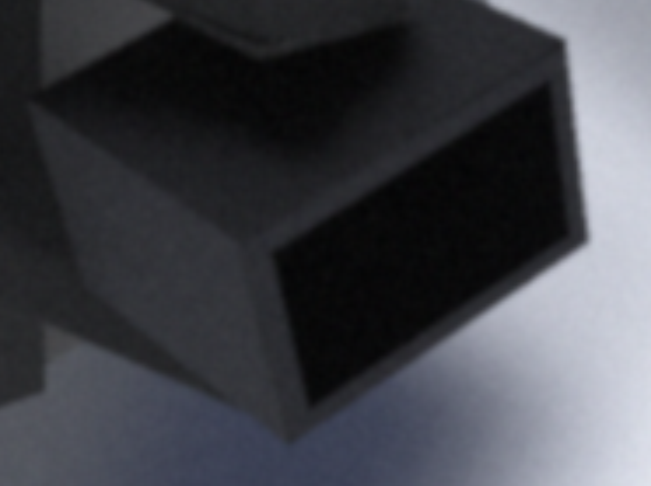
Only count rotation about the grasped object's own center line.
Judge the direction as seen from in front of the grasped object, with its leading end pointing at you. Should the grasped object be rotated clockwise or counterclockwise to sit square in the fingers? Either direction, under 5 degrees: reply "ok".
Clockwise
